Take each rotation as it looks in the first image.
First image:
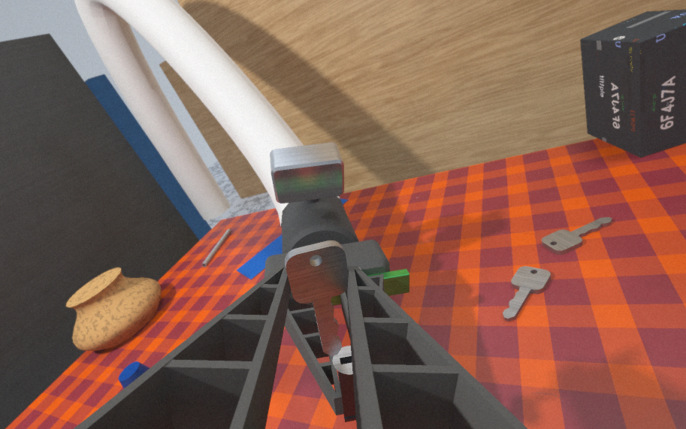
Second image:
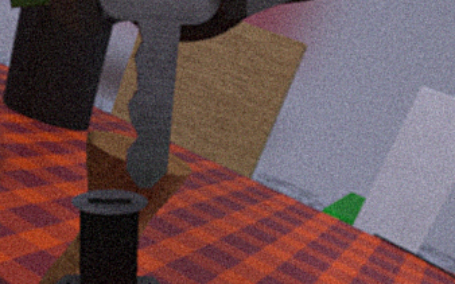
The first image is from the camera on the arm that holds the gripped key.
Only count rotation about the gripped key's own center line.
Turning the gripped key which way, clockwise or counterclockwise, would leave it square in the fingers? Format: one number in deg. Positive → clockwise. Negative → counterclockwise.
13.0
